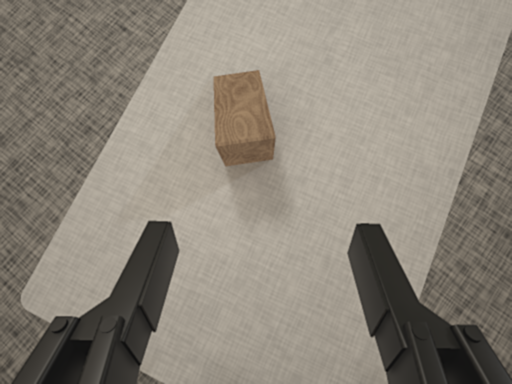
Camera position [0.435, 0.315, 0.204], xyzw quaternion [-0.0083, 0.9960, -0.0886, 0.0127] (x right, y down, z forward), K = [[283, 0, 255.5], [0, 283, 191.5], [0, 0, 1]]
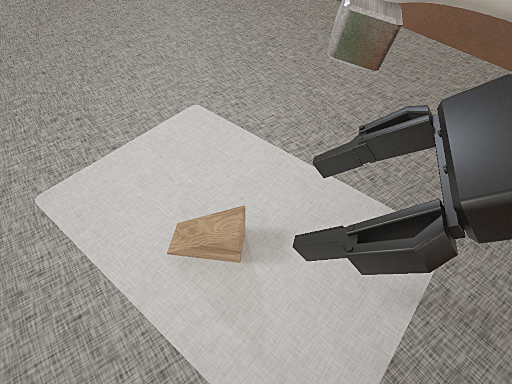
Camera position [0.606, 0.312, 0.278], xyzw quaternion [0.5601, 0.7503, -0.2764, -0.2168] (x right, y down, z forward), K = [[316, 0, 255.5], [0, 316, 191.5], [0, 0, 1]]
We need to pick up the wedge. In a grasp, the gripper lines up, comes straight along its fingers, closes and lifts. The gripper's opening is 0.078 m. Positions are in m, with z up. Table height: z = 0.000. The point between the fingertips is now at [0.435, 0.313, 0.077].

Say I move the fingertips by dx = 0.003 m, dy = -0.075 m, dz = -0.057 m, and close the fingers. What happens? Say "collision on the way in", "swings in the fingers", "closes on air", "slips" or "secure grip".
secure grip

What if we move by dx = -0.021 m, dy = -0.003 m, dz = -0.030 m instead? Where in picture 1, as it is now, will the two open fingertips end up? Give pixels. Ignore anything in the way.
[229, 233] and [372, 235]

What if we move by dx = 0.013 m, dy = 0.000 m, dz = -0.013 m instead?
[158, 236] and [317, 238]
